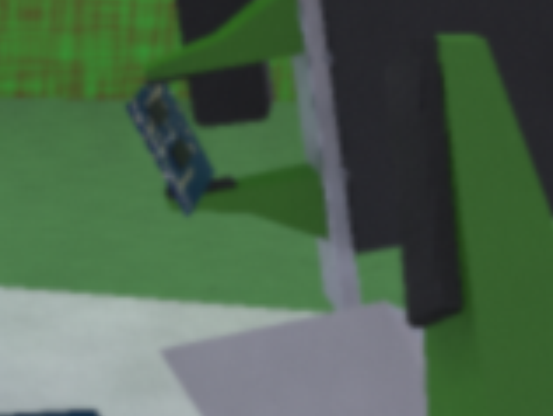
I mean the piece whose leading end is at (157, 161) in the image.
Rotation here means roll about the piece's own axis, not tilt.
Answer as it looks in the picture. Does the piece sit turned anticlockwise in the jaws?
Yes

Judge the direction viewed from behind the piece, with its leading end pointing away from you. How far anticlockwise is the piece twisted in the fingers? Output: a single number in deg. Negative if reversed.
-19.4

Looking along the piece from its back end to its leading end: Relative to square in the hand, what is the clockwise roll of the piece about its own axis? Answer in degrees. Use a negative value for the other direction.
19.4
